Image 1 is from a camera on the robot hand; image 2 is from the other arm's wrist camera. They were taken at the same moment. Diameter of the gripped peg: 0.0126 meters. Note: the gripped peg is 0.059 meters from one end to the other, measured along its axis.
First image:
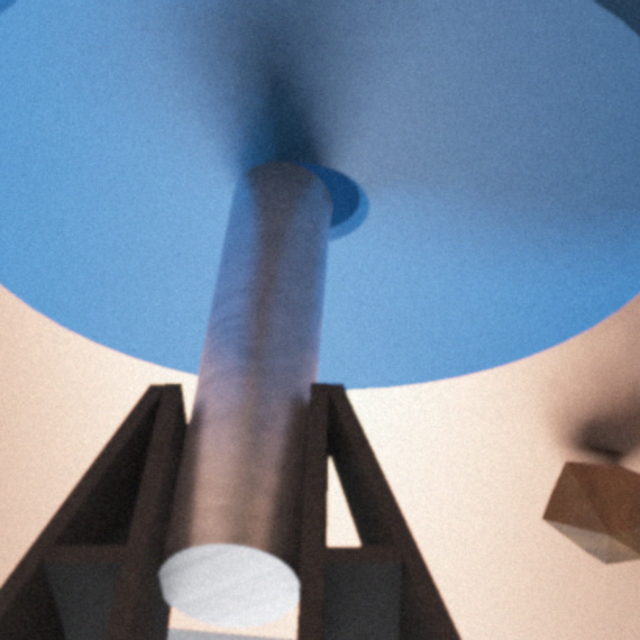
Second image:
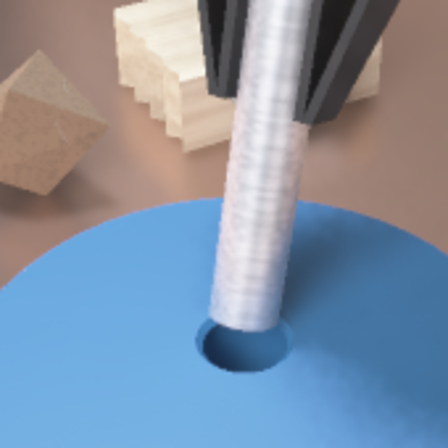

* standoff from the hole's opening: 2.2 mm
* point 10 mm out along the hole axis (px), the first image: (298, 271)
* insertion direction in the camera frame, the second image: [0.01, 0.67, 0.75]
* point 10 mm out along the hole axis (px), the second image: (244, 295)

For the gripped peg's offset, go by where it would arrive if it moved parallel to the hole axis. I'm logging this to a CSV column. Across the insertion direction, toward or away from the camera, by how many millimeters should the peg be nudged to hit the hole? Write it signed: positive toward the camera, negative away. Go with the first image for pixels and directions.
-3.1

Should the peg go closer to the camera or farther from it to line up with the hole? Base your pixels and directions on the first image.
Farther
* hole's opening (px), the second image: (244, 339)

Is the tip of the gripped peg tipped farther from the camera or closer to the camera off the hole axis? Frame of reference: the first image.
farther

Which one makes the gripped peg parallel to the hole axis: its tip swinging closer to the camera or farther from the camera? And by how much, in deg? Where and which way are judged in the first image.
19° closer
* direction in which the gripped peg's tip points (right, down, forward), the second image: [-0.13, 0.85, 0.51]

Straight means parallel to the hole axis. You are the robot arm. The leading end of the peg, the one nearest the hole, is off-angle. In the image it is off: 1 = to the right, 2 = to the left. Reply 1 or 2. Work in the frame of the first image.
1
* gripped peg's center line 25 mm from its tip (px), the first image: (263, 336)
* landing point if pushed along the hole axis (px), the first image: (282, 190)
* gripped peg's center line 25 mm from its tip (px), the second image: (263, 180)
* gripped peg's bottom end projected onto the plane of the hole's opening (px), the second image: (243, 325)
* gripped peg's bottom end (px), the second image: (243, 316)
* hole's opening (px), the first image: (300, 206)
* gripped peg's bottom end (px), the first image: (282, 204)
